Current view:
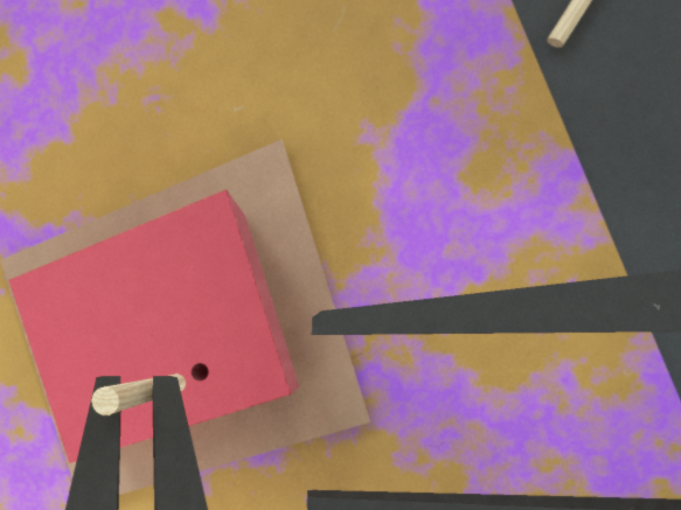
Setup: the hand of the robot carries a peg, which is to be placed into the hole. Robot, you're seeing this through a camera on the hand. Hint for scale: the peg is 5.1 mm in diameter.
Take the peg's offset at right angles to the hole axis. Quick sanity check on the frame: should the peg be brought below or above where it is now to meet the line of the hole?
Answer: Above
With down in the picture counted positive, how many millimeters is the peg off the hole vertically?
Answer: 2.2 mm
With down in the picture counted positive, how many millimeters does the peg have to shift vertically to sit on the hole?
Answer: -2.2 mm
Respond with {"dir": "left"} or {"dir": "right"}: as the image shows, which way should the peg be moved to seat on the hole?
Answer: {"dir": "right"}
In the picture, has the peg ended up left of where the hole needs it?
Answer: Yes
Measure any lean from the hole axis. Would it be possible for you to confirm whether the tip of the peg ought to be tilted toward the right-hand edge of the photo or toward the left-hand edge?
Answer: It ought to be tilted toward the right-hand edge.
